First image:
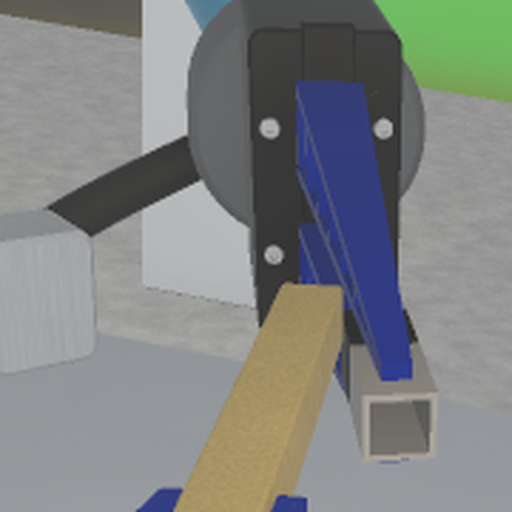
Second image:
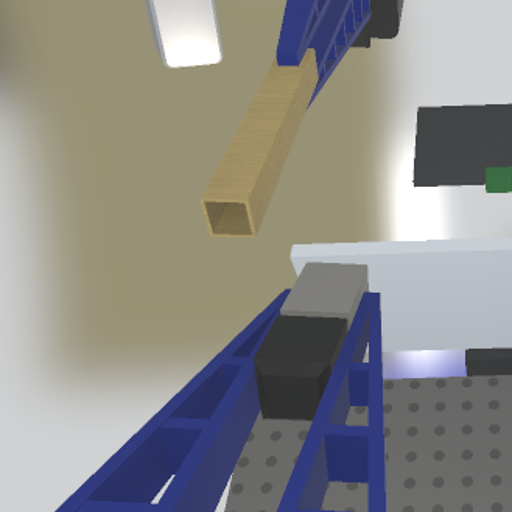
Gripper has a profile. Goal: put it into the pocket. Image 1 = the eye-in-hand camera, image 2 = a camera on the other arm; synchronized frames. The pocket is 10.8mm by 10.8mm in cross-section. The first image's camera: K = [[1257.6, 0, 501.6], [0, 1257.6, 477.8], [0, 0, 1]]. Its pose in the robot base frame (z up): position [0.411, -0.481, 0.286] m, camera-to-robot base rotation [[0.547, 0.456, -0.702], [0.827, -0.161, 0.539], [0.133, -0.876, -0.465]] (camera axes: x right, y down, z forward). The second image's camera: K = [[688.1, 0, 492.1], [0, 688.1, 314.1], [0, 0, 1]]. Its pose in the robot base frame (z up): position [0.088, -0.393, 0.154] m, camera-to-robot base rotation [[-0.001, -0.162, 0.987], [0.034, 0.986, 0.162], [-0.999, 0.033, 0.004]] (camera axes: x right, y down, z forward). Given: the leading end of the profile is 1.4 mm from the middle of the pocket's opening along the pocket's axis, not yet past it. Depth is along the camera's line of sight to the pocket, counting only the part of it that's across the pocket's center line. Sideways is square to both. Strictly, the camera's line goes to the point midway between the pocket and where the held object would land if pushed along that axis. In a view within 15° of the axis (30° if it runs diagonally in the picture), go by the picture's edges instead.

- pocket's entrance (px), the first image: (400, 427)
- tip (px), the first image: (312, 313)
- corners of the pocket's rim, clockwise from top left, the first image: (370, 401), (431, 399), (429, 452), (369, 455)
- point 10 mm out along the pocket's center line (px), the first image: (408, 455)
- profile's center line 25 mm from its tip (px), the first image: (288, 375)
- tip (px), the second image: (228, 218)
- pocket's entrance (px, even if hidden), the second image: (339, 289)
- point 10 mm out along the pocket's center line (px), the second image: (347, 269)
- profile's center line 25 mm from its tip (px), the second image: (256, 157)
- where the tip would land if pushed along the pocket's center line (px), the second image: (226, 221)
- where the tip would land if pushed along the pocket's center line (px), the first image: (311, 310)
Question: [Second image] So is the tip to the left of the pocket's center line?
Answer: yes
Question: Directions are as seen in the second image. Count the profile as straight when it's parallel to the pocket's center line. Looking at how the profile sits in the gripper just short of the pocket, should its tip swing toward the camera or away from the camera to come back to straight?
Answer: Its tip should swing 10° toward the camera.
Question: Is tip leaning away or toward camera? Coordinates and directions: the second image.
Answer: away
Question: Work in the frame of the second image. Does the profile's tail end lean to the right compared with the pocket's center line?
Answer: no
